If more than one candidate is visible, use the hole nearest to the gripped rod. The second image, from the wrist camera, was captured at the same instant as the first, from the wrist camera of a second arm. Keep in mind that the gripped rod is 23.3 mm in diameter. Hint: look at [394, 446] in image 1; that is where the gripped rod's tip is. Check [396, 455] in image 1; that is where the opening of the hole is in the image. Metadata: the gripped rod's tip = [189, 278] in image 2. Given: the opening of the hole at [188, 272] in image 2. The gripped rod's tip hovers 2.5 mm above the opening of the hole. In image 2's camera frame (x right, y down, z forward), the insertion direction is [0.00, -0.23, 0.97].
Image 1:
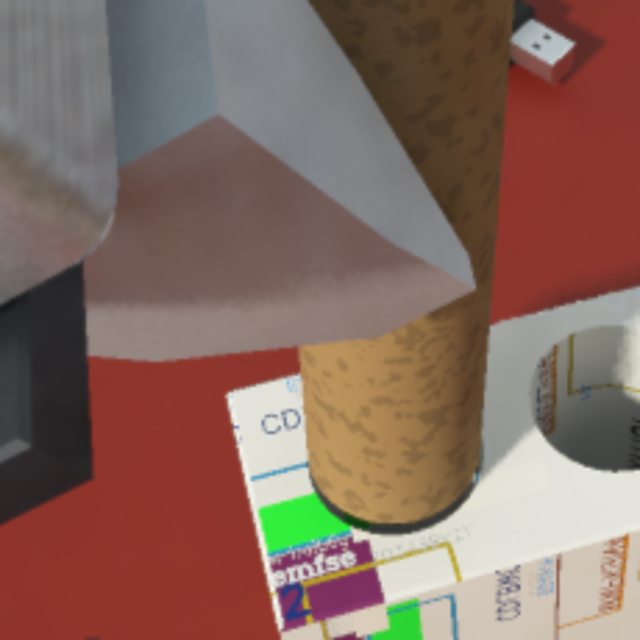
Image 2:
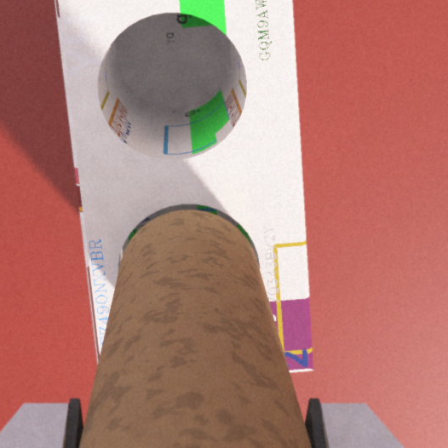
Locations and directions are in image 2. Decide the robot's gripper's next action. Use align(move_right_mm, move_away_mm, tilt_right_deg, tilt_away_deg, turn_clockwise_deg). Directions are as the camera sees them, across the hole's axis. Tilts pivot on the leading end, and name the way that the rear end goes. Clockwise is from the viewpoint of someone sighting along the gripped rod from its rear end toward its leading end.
align(0.0, -0.1, 0, 4, 0)
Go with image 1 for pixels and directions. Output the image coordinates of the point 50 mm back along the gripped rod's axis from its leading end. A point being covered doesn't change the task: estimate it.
[393, 210]
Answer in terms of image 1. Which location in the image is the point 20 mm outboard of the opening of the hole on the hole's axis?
[386, 375]
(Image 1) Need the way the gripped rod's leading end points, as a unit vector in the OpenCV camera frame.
[-0.06, 0.66, 0.75]
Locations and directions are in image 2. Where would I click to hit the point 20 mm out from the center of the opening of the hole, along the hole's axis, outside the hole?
[190, 322]
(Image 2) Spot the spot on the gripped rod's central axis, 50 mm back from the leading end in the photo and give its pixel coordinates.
[193, 424]
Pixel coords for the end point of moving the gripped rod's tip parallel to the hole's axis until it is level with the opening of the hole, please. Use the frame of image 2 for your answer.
[188, 272]
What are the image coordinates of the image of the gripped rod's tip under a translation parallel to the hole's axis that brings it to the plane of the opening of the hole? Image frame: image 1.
[395, 455]
